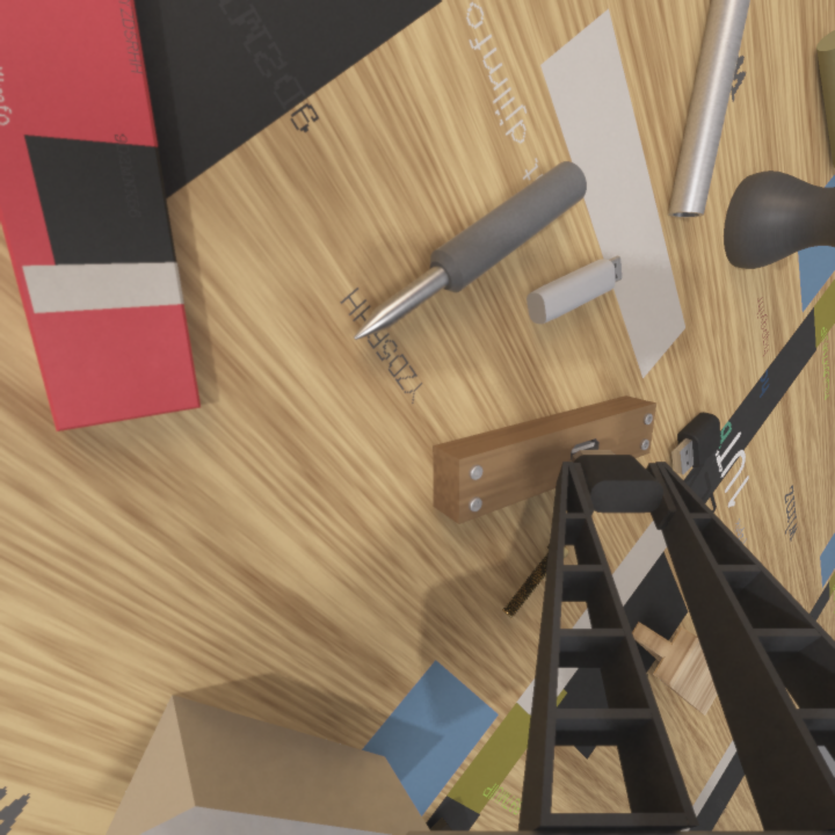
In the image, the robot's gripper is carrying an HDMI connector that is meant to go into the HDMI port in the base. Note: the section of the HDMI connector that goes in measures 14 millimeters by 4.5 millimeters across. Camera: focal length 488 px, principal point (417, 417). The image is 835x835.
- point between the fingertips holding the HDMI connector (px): (609, 472)
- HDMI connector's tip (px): (593, 456)
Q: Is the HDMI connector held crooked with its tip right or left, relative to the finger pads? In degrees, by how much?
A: 0.0°
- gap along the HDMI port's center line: 6.1 mm
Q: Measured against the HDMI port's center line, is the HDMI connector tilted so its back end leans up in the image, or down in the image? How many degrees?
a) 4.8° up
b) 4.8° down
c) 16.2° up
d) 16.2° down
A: d
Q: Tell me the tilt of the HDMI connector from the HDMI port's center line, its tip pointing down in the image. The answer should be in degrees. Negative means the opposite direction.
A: -16.2
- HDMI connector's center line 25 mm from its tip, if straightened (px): (667, 483)
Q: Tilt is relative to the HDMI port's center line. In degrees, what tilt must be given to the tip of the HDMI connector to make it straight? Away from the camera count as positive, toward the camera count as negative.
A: -29.6°
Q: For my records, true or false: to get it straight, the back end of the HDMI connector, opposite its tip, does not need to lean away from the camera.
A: False
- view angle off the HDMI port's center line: 55.9°
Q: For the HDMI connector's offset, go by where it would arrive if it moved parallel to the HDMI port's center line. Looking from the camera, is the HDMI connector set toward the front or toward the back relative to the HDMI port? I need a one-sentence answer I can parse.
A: It is set toward the front.
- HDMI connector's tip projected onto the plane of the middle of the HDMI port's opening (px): (578, 450)
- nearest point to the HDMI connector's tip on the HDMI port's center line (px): (600, 454)
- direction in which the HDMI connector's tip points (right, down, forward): [0.00, -0.35, 0.94]
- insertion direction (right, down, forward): [-0.55, -0.25, 0.80]
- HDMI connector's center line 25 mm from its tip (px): (624, 494)
